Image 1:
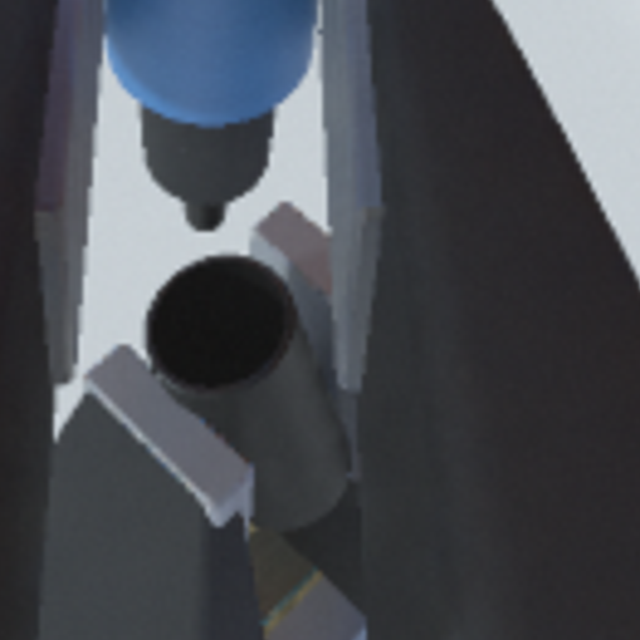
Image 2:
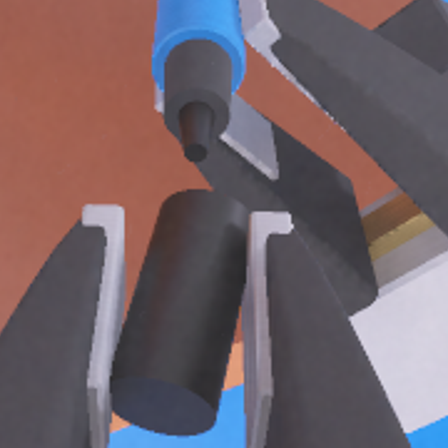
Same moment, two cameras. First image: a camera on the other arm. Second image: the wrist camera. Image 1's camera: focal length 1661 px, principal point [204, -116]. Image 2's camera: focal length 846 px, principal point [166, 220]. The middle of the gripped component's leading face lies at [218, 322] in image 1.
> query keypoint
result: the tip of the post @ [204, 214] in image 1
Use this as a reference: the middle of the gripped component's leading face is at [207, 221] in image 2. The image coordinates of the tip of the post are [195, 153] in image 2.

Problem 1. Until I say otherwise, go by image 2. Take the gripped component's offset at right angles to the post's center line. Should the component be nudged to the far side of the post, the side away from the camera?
No

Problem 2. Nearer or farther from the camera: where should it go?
nearer

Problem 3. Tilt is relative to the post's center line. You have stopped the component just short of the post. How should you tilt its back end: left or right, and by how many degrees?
Right, 11°

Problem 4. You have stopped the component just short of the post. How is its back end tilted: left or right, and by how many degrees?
Left, 11°

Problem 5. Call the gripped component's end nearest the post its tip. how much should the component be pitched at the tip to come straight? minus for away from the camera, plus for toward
-10°

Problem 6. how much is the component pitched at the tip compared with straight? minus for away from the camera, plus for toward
+10°
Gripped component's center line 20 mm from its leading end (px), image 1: [259, 409]
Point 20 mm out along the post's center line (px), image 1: [201, 317]
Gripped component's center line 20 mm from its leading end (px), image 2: [180, 325]
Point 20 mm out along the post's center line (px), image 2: [192, 232]
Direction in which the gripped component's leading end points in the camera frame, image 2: [0.23, -0.75, 0.62]
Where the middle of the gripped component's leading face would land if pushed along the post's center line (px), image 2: [208, 175]
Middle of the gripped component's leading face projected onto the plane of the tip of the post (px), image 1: [220, 259]

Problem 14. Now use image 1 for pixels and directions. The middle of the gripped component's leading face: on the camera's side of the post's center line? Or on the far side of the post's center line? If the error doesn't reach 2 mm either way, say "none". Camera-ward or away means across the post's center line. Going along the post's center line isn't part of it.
Camera's side
